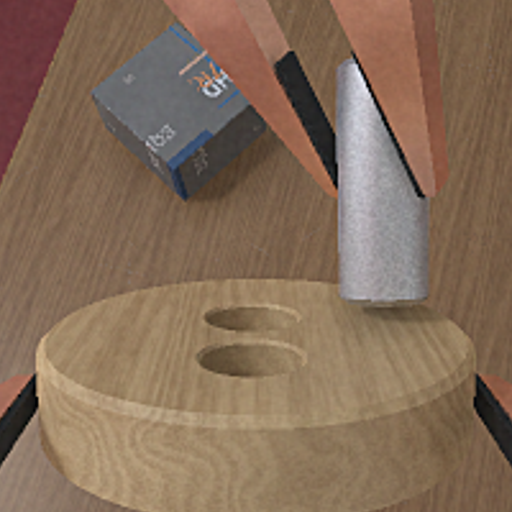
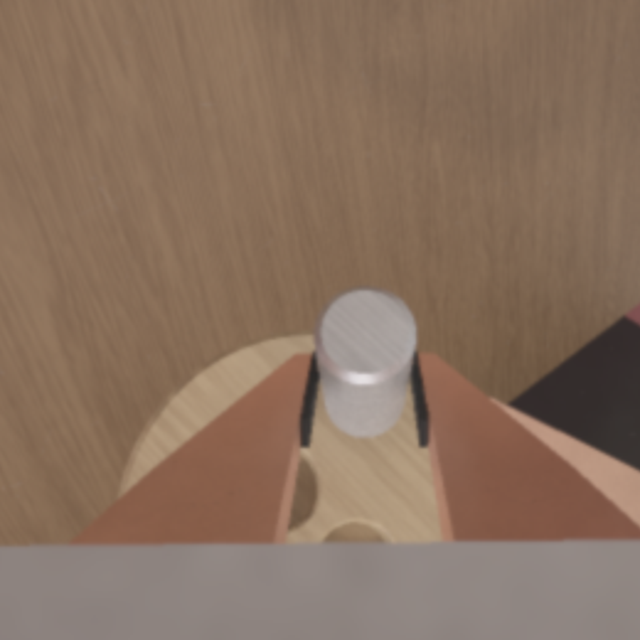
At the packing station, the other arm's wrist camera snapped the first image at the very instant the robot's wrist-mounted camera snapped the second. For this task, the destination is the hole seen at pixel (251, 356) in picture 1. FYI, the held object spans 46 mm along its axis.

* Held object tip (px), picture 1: (383, 301)
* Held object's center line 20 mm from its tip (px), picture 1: (382, 196)
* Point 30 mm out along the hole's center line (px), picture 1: (251, 178)
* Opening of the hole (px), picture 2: (356, 567)
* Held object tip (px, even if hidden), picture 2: (364, 398)
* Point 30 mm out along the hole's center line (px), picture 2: (378, 575)
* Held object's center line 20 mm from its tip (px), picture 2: (364, 373)
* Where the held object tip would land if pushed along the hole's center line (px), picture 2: (362, 400)
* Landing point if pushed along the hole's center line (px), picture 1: (383, 317)
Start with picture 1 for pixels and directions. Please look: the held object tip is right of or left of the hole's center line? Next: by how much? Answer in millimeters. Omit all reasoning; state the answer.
23.3 mm right
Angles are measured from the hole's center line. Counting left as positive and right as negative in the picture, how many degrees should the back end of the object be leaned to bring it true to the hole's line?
-2°
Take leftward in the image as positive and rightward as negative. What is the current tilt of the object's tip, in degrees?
-2°
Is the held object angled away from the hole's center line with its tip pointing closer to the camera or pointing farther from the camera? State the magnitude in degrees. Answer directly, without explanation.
9° closer
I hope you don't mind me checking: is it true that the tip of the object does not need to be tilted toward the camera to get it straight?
Yes
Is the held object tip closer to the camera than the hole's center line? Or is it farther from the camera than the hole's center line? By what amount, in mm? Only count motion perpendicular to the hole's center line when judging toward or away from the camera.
24.0 mm farther
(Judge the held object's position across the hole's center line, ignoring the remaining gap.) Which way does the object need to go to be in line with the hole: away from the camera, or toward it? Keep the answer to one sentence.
It needs to go toward the camera.
